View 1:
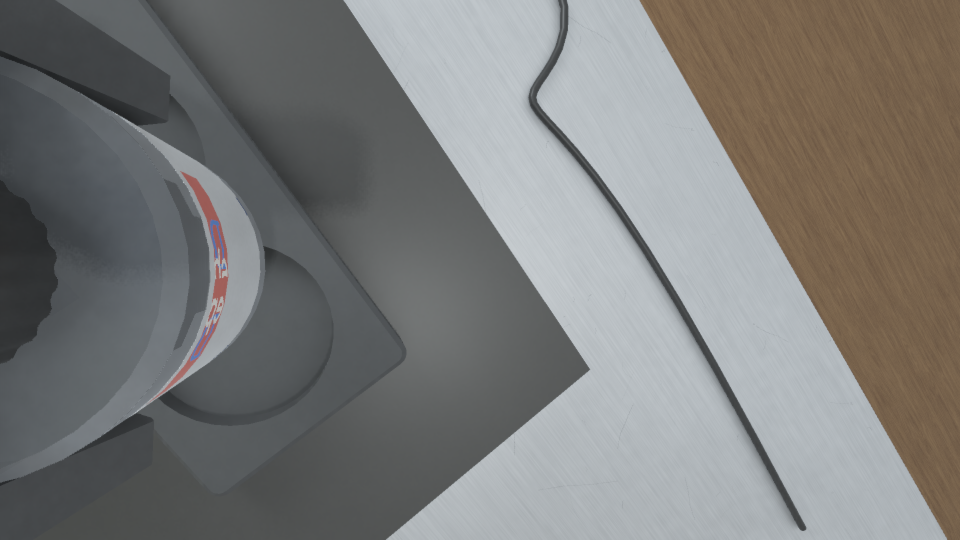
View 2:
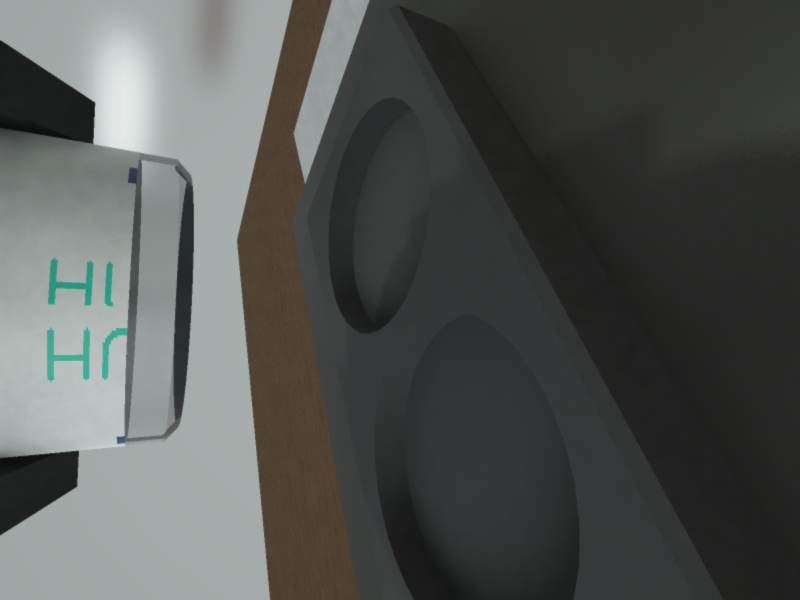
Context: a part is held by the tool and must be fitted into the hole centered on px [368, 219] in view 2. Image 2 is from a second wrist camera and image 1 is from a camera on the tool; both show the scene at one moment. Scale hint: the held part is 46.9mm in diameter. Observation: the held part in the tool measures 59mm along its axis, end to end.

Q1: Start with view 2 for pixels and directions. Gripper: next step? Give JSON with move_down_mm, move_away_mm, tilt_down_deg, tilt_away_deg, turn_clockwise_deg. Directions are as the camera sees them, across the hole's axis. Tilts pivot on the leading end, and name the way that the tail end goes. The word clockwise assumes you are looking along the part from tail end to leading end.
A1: {"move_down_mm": -19.4, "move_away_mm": 10.6, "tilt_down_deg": 0, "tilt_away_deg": 0, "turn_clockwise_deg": 0}
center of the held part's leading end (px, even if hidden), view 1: [140, 264]
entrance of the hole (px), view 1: [237, 334]
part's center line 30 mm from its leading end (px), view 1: [37, 268]
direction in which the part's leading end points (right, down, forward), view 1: [-0.25, -0.04, 0.97]
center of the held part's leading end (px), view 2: [181, 300]
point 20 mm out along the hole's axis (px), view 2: [281, 206]
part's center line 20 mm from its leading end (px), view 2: [36, 294]
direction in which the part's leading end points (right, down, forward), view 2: [0.87, 0.04, 0.48]
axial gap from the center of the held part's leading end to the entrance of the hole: 38.5 mm
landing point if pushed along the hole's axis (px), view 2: [380, 307]
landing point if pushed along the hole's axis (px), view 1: [204, 262]
